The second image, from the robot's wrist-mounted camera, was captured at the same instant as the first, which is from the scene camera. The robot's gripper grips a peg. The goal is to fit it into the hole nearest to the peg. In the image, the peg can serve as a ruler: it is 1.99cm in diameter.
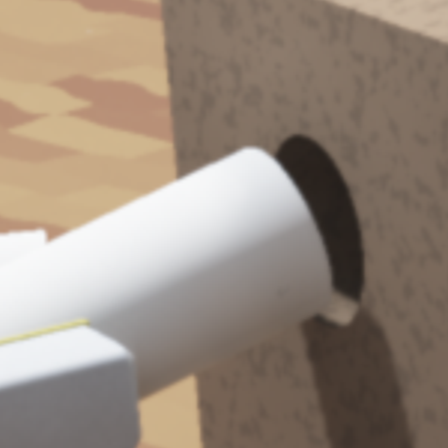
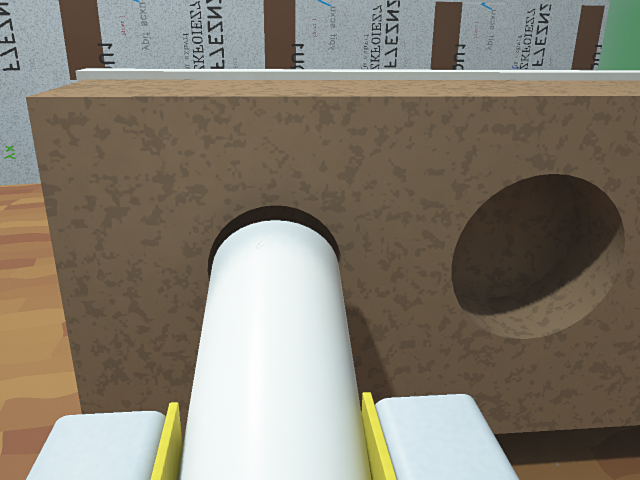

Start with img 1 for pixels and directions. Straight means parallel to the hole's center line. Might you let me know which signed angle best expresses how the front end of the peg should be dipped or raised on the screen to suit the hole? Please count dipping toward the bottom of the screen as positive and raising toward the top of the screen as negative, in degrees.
+12°
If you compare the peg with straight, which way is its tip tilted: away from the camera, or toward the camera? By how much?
Toward the camera, 6 degrees
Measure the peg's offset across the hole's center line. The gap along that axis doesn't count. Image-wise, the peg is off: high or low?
High
